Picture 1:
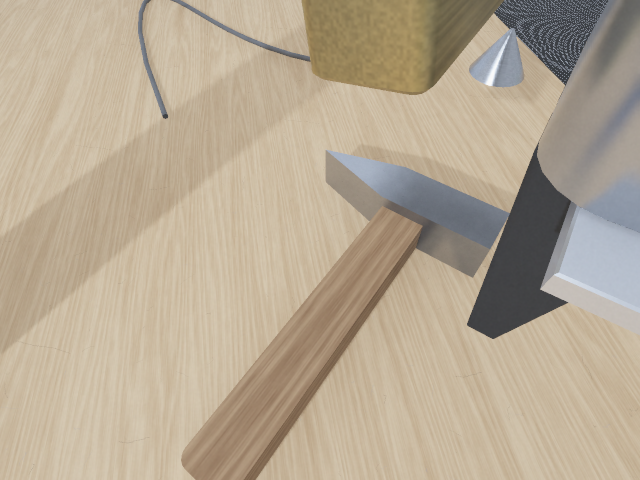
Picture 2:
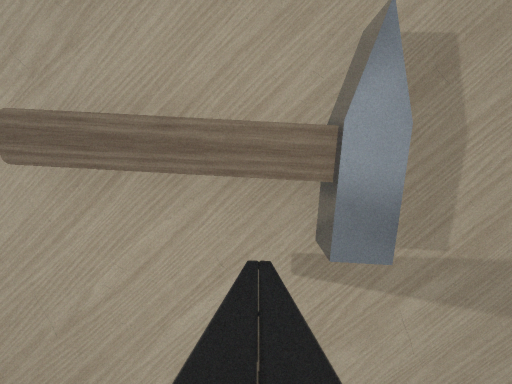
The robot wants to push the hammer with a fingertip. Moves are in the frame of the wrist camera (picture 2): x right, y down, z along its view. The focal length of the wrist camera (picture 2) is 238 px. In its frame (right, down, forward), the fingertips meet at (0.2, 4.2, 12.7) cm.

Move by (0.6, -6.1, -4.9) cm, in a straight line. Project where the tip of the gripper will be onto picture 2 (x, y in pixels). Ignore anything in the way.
(278, 135)

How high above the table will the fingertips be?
5.5 cm

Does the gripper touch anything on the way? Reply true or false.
false

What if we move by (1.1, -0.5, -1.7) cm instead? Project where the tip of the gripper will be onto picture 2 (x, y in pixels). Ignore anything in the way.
(283, 272)

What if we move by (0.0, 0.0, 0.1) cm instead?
(258, 270)

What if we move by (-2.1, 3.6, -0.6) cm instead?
(217, 345)
